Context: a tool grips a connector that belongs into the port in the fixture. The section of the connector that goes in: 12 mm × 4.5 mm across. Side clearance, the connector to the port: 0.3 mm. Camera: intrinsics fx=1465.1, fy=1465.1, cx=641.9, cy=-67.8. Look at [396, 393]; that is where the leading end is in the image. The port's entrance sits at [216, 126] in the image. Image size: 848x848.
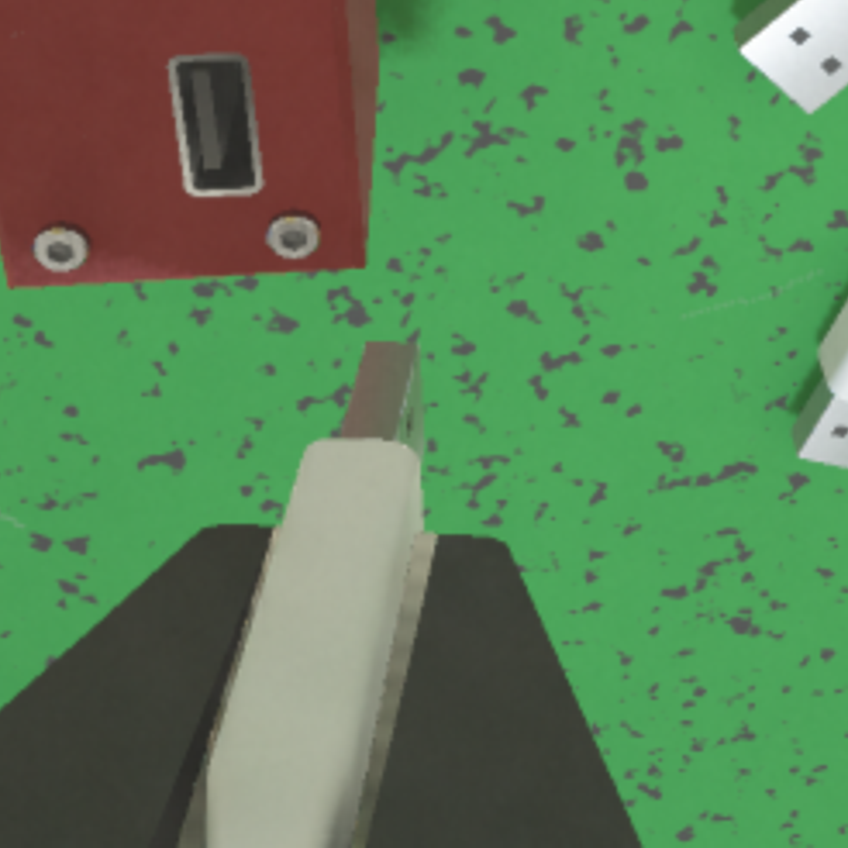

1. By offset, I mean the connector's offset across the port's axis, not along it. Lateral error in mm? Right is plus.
17 mm
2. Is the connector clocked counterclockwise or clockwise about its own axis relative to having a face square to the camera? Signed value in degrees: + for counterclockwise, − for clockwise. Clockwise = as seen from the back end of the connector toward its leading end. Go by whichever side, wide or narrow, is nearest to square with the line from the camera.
+13
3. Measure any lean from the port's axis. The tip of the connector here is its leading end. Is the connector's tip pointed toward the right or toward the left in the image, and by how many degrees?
Toward the right, 9°
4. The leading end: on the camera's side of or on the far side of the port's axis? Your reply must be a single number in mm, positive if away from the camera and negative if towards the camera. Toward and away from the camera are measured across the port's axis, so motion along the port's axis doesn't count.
+21
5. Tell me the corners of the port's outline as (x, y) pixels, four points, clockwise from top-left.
[174, 61], [241, 58], [256, 187], [193, 190]
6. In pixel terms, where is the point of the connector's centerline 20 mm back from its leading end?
[345, 600]
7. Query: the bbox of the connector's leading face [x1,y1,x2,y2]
[365, 338, 425, 445]
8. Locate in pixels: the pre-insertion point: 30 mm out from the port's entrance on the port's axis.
[151, 409]
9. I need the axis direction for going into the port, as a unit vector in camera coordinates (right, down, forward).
[-0.12, -0.47, 0.88]
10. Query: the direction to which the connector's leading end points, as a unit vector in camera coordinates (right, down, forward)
[0.03, -0.47, 0.88]
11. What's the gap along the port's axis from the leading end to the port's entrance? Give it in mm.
7 mm
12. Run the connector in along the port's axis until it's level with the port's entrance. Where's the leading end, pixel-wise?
[398, 335]
